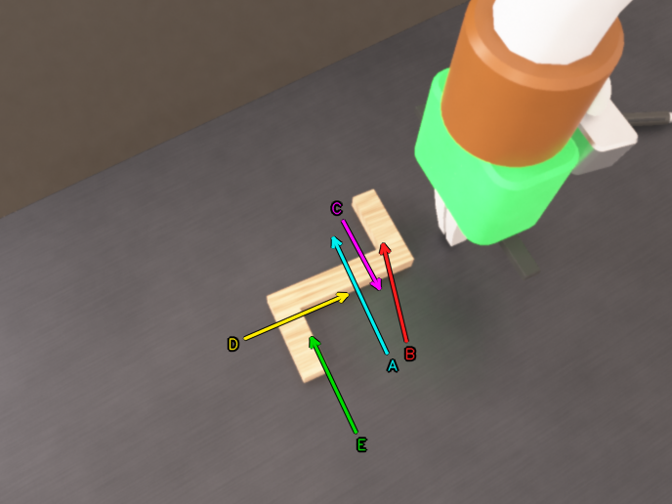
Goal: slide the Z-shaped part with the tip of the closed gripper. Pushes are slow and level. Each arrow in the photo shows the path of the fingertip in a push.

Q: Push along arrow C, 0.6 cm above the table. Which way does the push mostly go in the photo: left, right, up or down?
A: down

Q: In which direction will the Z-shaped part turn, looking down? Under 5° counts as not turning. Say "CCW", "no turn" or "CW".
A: CW
